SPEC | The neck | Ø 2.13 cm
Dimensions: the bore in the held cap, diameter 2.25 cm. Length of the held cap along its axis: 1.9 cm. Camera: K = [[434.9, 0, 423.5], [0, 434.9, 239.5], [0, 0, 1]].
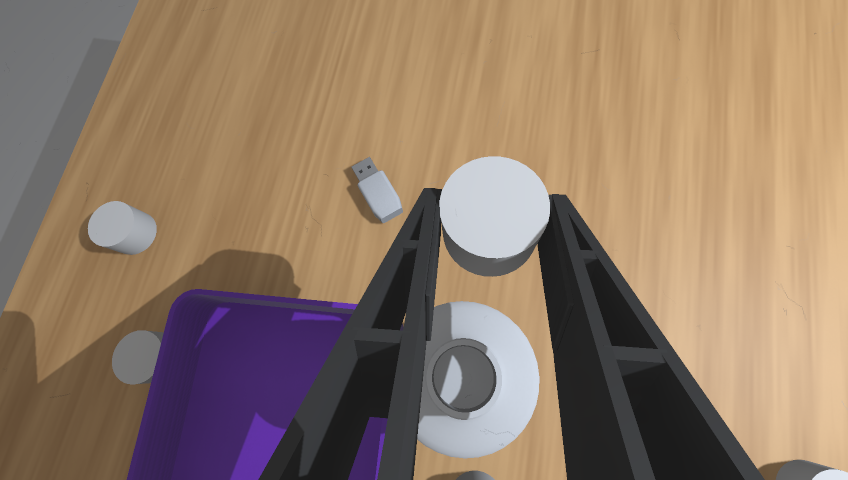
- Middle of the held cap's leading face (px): [489, 231]
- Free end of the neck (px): [464, 378]
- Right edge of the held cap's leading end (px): [536, 230]
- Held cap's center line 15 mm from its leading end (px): [493, 211]
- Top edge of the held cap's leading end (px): [487, 188]
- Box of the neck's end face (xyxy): [426, 339, 501, 418]
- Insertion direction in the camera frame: [0.07, 0.27, 0.96]
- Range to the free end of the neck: 12.4 cm
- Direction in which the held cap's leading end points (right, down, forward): [0.09, 0.31, 0.95]

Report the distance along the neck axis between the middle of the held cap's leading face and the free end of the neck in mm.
Hard to tell when looking along the axis: about 4 to 17 mm. A look from the side would settle it.
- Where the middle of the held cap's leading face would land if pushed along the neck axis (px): [487, 239]

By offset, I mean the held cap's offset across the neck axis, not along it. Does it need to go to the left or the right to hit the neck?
left

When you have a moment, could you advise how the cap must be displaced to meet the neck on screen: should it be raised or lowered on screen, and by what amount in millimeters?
Lowered, 39 mm

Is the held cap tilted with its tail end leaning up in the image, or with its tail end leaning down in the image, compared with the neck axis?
Up
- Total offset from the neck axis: 40 mm
